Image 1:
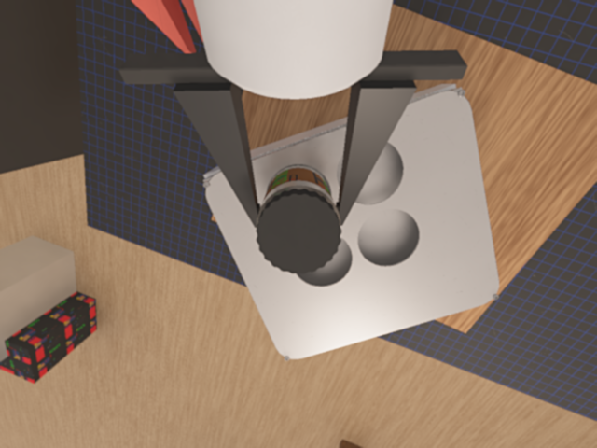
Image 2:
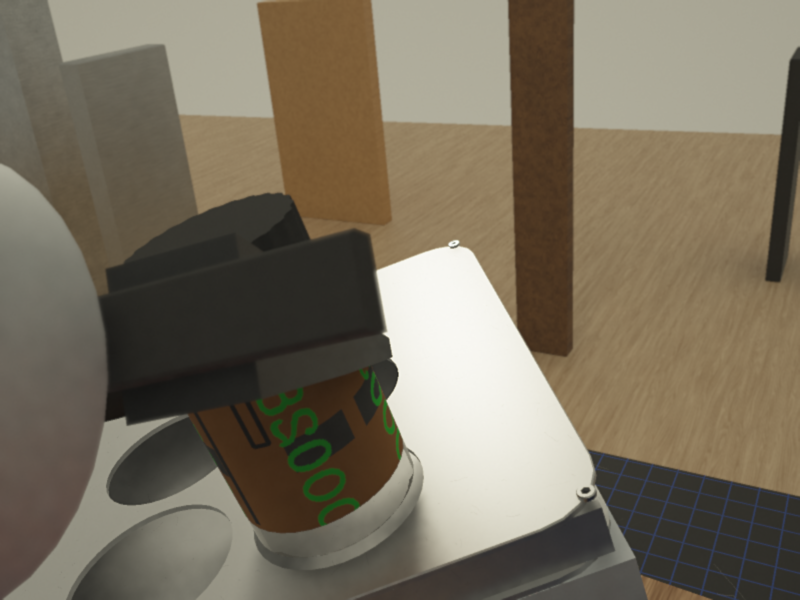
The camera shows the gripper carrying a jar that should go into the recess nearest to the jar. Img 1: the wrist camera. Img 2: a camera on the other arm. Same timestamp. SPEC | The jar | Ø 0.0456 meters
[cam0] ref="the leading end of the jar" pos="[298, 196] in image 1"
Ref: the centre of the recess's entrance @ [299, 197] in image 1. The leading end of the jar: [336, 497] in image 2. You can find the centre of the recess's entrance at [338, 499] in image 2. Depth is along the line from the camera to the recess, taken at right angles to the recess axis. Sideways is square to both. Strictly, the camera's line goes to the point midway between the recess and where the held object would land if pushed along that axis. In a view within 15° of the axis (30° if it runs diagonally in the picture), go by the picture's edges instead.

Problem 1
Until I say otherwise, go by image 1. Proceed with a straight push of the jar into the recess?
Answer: Yes. It's lined up and straight, so slide it straight in.
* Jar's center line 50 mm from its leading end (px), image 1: [298, 216]
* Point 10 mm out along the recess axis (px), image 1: [299, 200]
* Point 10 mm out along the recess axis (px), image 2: [324, 471]
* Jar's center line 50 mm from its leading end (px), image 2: [260, 346]
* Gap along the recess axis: 1.7 mm
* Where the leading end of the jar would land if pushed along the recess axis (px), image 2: [339, 502]
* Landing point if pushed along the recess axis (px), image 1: [298, 195]
